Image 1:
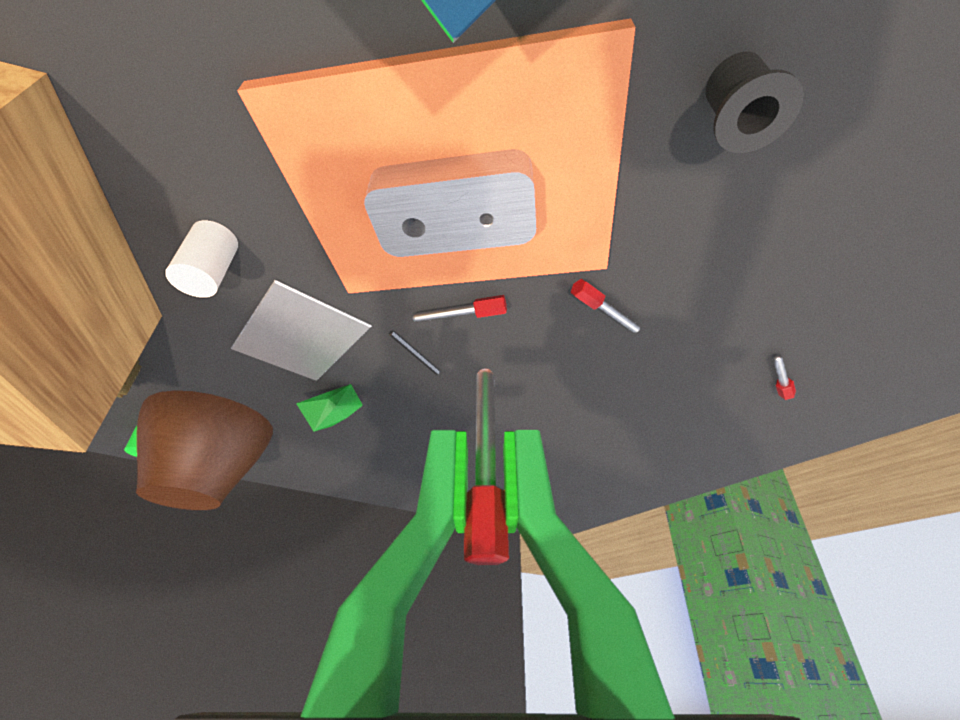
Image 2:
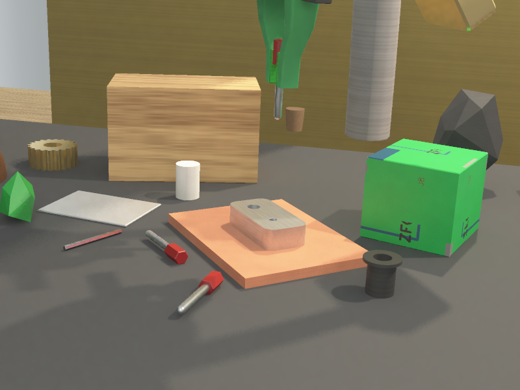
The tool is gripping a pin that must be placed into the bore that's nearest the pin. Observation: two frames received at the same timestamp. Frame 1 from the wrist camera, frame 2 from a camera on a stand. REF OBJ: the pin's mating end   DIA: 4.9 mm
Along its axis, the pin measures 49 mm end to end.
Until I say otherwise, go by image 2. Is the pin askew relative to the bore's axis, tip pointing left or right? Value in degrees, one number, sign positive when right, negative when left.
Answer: -0.4
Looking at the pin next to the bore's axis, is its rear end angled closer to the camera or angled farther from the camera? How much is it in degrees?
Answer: 0.5° closer
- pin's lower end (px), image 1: (485, 370)
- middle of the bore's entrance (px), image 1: (486, 219)
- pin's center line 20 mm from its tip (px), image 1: (485, 436)
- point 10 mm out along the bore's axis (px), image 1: (486, 238)
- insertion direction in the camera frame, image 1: [0.01, -0.82, 0.58]
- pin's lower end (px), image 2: (277, 119)
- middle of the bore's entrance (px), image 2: (272, 219)
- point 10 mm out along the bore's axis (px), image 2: (273, 204)
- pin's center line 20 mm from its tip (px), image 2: (279, 87)
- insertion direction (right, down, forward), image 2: [-0.04, 0.95, 0.30]
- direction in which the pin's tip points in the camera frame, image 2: [-0.05, 0.95, 0.31]
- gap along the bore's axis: 66 mm
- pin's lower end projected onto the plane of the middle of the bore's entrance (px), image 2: (272, 219)
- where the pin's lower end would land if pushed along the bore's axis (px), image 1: (486, 219)
